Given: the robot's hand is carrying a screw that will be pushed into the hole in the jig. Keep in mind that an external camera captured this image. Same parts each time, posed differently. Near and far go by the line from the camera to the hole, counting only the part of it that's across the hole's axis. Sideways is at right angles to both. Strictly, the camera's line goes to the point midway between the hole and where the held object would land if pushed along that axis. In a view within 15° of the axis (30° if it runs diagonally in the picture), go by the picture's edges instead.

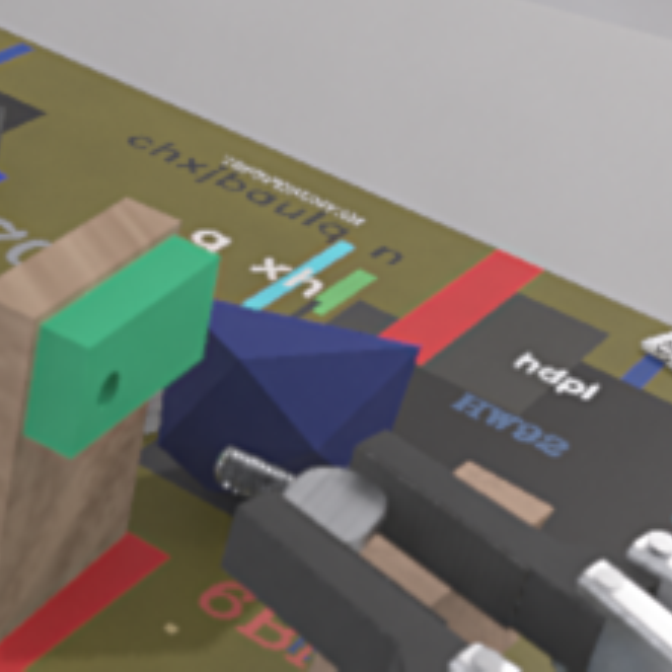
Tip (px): x=223, y=464
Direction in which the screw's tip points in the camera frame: [-0.84, -0.29, 0.46]

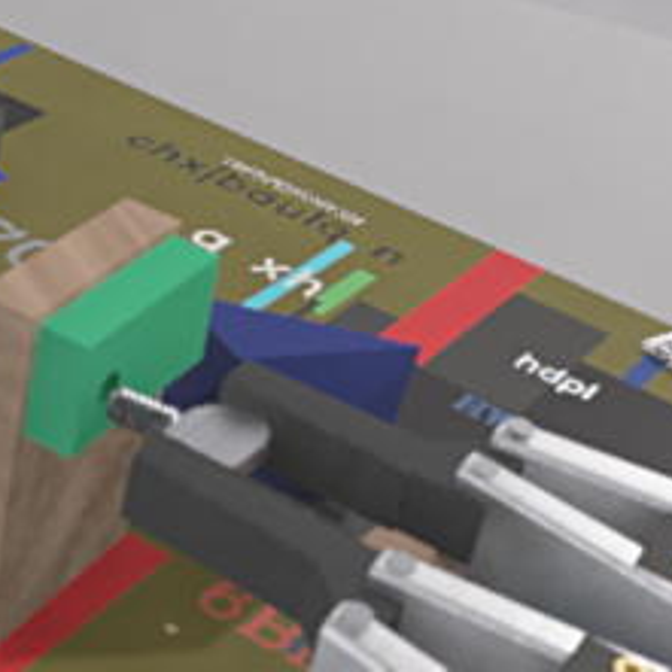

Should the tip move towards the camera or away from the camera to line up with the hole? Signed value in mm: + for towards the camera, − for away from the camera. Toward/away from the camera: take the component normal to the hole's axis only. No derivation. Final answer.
1.7
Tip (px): x=115, y=404
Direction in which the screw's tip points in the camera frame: [-0.81, -0.24, 0.53]

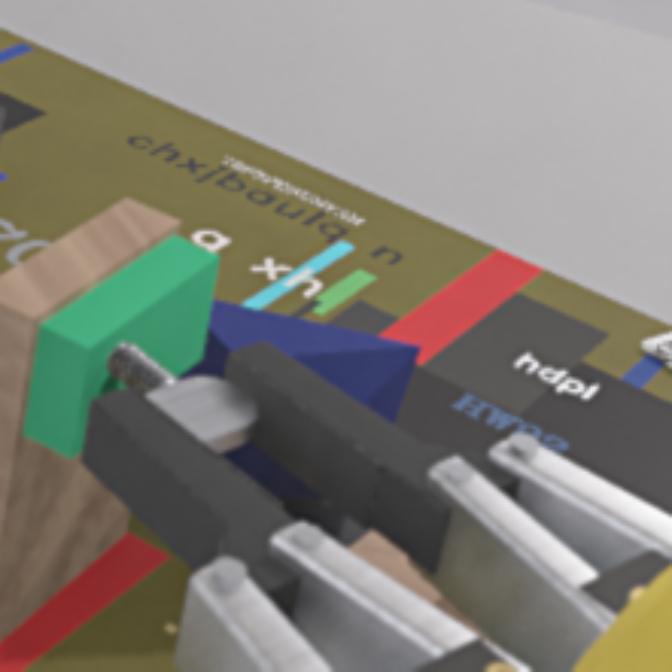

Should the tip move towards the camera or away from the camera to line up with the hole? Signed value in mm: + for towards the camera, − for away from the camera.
-3.8
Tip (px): x=119, y=357
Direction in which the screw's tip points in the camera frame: [-0.62, -0.37, 0.70]

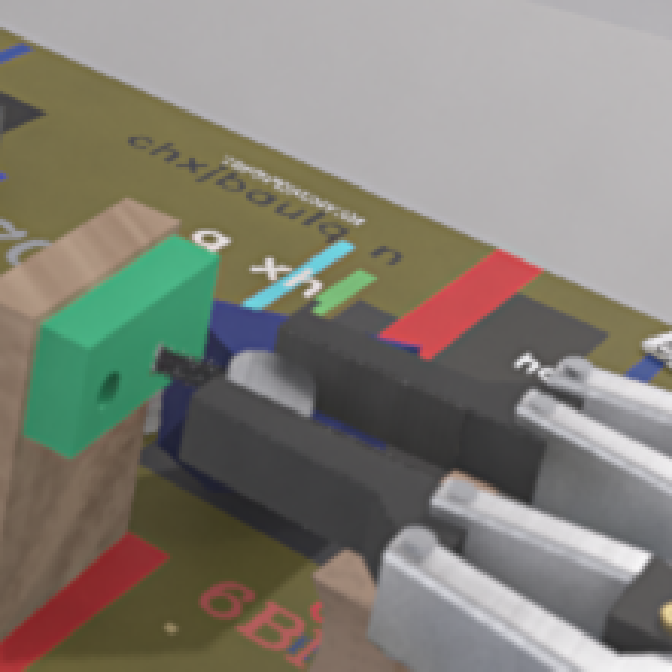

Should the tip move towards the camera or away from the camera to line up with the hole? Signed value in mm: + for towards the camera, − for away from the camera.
-6.0
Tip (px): x=154, y=358
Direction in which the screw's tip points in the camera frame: [-0.94, -0.30, 0.12]
